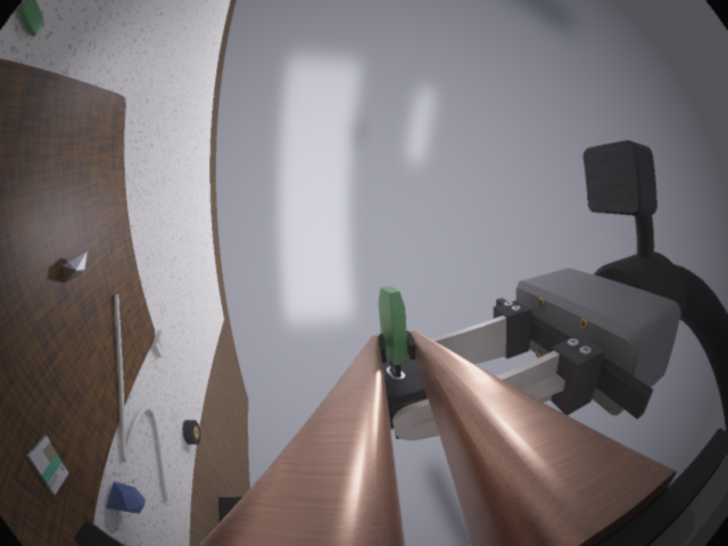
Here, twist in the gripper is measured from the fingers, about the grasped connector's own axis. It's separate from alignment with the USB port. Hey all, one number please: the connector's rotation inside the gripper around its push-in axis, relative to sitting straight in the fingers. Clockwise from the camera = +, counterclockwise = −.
-17°

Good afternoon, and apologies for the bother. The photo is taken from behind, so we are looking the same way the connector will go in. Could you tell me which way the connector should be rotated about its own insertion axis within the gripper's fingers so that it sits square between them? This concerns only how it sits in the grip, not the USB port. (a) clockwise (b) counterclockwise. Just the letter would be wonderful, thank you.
a

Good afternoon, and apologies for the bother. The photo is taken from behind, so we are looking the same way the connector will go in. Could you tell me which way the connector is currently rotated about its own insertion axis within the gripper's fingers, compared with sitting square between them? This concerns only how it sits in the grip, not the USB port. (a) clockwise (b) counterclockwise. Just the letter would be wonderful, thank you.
b
